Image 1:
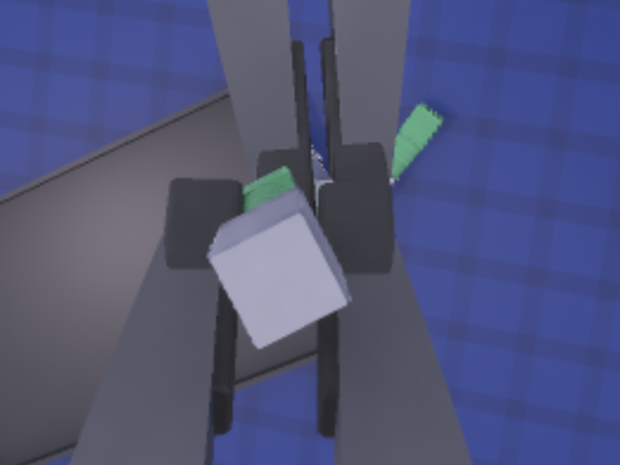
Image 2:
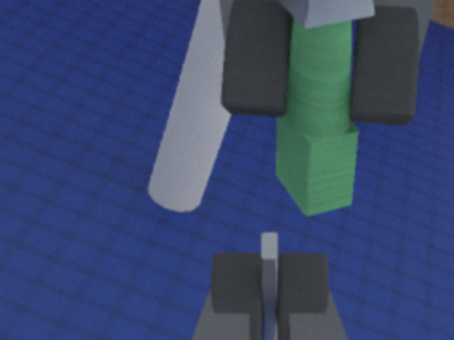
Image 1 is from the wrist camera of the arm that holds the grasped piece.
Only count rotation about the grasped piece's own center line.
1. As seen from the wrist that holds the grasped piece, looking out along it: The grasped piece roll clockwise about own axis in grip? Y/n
no
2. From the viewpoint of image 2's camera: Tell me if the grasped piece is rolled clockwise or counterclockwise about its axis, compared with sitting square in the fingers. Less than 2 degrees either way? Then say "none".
counterclockwise
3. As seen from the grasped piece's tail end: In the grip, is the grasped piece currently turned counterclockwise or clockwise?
counterclockwise
